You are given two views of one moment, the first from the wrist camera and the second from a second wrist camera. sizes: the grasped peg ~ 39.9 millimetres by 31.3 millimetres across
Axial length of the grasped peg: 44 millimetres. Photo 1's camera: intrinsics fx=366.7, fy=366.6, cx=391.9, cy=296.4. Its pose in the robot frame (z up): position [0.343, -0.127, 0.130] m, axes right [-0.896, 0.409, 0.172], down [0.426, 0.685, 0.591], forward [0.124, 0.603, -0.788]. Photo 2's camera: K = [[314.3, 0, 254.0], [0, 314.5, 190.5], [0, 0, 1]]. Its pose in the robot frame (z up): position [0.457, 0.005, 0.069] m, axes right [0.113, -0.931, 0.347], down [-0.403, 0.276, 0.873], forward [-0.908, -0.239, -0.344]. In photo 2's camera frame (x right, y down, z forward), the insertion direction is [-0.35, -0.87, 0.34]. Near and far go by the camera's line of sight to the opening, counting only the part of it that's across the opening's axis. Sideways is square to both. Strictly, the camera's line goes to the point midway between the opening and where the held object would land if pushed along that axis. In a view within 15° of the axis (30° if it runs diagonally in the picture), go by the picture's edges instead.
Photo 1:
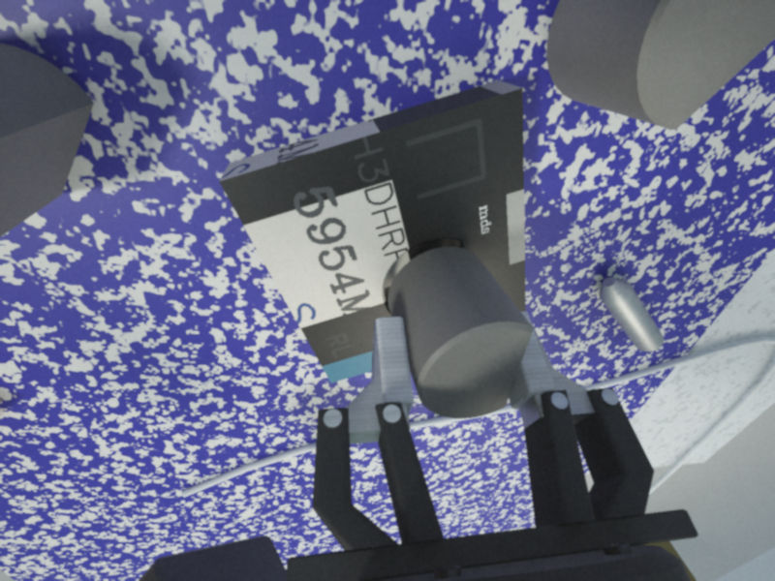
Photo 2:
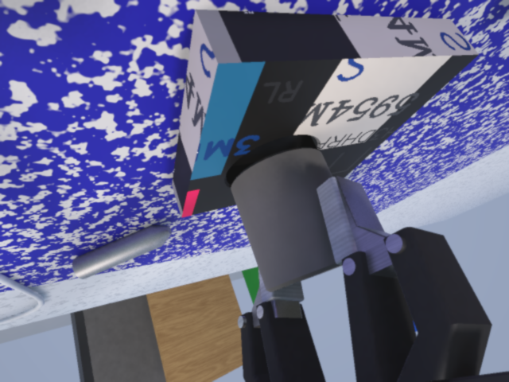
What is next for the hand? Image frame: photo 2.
Twist the grasped peg 17° counterclockwise, as seen from its tail end. Then slide it straight in.
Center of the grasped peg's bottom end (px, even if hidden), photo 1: (438, 291)
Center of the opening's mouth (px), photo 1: (436, 286)
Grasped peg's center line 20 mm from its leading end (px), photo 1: (456, 325)
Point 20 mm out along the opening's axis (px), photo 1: (451, 319)
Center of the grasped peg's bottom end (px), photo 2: (275, 172)
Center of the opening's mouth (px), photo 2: (273, 165)
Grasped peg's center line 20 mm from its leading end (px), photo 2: (293, 216)
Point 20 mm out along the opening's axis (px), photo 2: (291, 208)
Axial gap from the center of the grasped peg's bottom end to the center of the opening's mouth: 3.2 mm
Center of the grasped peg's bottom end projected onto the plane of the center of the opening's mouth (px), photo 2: (273, 165)
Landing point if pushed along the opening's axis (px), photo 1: (436, 287)
